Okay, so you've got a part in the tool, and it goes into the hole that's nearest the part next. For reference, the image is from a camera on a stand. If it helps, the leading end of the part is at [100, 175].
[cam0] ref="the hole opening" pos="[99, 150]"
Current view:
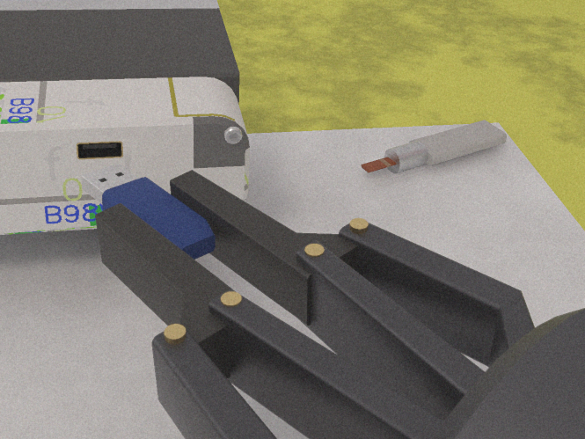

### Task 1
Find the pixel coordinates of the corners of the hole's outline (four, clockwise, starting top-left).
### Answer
[77, 144], [121, 142], [121, 156], [78, 158]
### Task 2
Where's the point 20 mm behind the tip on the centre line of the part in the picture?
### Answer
[141, 206]
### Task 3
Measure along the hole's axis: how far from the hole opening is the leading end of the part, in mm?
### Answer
14.0 mm
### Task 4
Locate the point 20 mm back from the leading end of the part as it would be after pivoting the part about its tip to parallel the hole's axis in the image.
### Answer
[100, 215]
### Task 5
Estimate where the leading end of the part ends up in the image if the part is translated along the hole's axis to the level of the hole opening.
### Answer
[99, 150]
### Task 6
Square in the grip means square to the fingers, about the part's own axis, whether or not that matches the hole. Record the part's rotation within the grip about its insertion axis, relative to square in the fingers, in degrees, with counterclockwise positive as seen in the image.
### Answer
-6°
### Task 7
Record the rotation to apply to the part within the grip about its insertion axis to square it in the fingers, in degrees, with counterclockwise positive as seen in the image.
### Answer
+6°
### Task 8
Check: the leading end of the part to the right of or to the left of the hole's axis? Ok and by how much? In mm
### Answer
0.0 mm
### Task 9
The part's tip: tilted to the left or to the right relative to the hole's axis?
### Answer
Left
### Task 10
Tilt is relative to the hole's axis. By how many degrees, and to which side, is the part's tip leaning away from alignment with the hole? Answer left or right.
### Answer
32 degrees, left
